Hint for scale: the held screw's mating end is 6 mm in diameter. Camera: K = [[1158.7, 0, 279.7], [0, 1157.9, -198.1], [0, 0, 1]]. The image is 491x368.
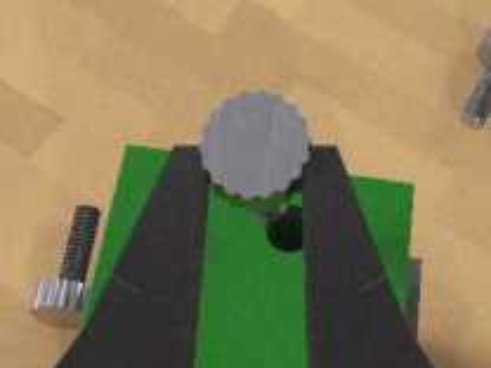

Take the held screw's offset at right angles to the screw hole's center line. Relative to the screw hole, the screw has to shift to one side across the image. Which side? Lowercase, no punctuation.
right
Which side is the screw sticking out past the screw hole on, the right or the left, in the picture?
left
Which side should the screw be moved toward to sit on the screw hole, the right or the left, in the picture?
right
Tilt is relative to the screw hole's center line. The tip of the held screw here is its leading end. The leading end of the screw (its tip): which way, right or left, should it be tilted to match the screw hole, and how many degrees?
Left, 4°
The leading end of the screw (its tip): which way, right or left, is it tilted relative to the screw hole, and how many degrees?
Right, 4°
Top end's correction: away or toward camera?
away
